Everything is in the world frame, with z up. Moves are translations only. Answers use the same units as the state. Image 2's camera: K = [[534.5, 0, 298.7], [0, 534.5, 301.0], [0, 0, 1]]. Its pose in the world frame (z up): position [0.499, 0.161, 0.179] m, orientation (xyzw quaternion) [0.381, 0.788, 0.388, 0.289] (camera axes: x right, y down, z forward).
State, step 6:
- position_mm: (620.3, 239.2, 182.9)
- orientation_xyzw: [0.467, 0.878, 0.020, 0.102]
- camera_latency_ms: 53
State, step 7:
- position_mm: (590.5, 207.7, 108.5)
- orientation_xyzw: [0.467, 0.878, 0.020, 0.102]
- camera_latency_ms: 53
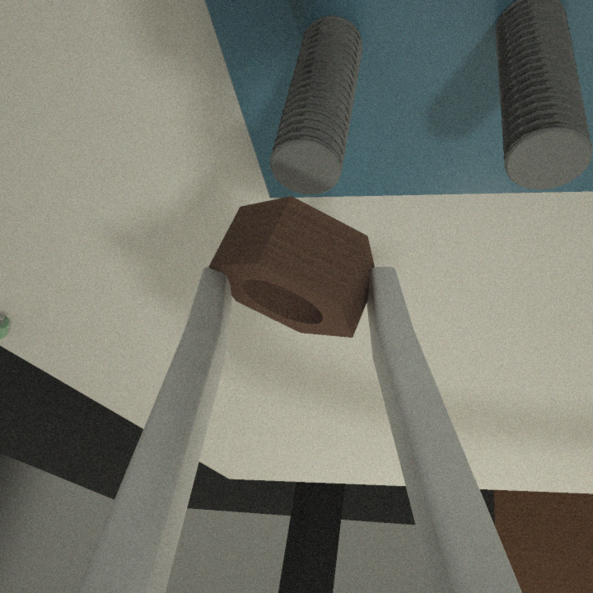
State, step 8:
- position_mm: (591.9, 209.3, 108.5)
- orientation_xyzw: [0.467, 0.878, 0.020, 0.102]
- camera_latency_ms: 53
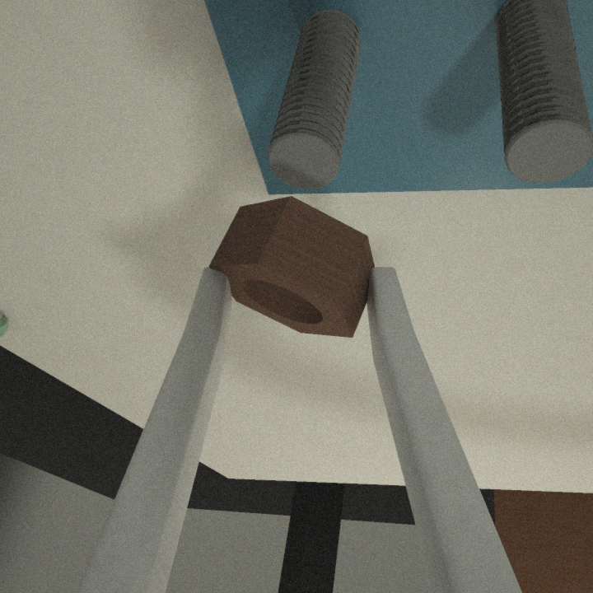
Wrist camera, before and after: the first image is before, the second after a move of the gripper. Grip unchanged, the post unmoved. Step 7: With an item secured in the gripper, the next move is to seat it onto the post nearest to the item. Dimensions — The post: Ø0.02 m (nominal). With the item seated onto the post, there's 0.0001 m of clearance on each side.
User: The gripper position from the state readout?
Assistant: (591.9, 209.3, 108.5)

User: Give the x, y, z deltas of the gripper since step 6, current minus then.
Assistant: (-28.4, -29.9, -74.4)

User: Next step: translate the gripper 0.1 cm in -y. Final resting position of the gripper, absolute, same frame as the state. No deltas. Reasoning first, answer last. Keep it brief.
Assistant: Now at (591.9, 209.3, 108.5)
Move by (0.0, -1.0, 0.0)
x: 591.9 + 0.0 = 591.9
y: 209.3 - 1.0 = 208.3
z: 108.5 + 0.0 = 108.5
So: (591.9, 208.3, 108.5)
